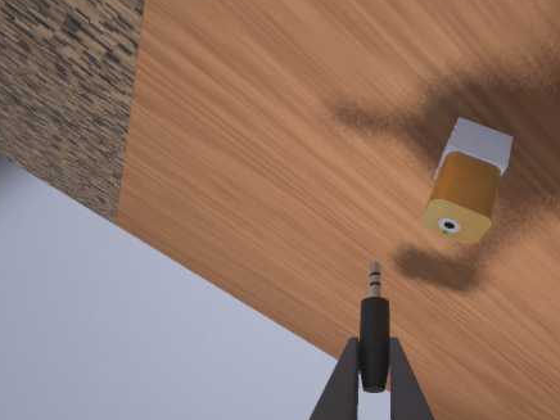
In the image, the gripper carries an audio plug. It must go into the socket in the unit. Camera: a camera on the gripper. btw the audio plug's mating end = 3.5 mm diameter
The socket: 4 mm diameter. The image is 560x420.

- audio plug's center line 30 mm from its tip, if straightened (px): [338, 353]
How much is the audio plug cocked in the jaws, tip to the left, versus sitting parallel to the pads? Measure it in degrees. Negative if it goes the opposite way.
0
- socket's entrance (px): [449, 225]
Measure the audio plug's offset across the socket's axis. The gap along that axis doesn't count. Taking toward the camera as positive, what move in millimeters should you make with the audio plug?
-2.3 mm
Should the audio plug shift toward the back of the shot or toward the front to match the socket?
Toward the back
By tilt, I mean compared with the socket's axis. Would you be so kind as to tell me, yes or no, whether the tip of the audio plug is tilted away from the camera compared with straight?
Yes
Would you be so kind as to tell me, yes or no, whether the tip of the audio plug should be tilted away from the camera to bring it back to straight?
No
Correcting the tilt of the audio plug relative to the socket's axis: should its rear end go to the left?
yes
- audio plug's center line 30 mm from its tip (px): [374, 358]
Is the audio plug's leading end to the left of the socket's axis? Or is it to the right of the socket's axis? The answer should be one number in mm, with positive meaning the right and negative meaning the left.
-20.0
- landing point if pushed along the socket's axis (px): [400, 204]
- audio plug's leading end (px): [375, 263]
